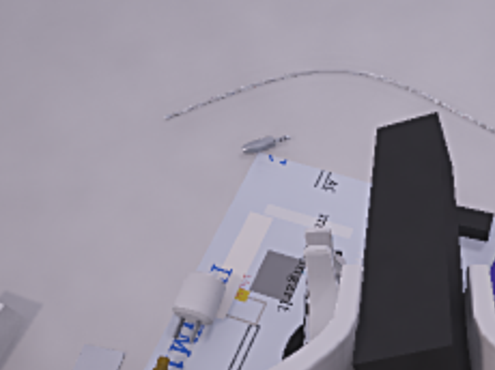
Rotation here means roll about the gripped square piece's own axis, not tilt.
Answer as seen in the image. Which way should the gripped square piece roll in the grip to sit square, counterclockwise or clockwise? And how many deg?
16.0° clockwise
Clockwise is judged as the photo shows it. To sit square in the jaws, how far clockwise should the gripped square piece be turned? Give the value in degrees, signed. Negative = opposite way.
+16.0
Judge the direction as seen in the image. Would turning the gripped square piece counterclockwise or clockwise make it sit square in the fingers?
Clockwise
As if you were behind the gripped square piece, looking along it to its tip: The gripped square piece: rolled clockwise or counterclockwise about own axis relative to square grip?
Counterclockwise
